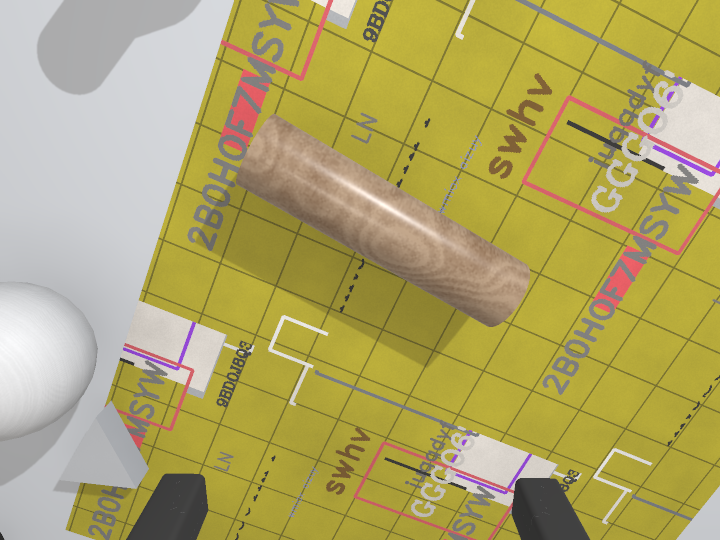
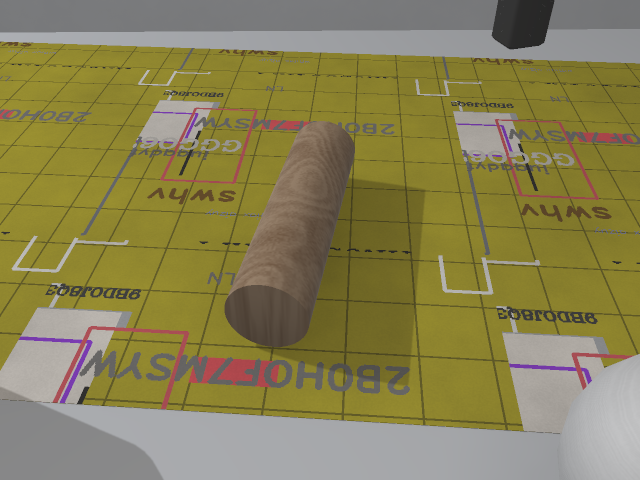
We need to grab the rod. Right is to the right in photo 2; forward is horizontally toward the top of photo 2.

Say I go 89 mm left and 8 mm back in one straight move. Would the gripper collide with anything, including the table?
No
